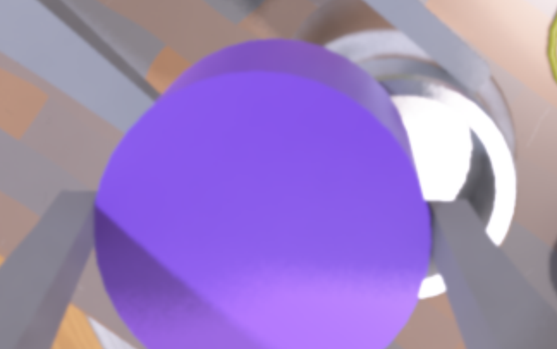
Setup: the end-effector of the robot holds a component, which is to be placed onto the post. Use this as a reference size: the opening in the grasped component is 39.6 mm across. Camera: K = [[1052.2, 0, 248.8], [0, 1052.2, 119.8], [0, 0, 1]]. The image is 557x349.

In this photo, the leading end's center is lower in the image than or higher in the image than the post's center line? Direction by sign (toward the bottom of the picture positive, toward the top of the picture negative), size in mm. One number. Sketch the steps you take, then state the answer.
Leading end at [275, 176], post at [398, 191]
Gap along the axis ≈ 1.3 mm
Pushed straight on, it lands at [276, 174]
Its miss has a component of 15.1 px toward the top of the picture
Scale that way ≈ 6.09 px/mm
Offset = 15.1 / 6.09 = 2.5 mm
Answer: -2.5
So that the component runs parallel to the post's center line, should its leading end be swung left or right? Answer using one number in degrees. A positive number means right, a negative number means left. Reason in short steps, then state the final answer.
Leading end at [275, 176]
30 mm back along its center line: [259, 236]
If it were straight, that would be at [265, 233]
The difference has a component of 5.2 px left
At about 7.66 px/mm, that's 5.2 / 7.66 = 0.7 mm
Its tail end leans asin(0.7 / 30) = 1° that way, so its leading end points right
Answer: -1
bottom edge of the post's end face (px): [395, 299]
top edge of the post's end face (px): [402, 79]
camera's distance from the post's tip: 16.9 cm
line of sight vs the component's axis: 16°
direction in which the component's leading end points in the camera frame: [0.09, -0.21, 0.97]
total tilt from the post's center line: 2°
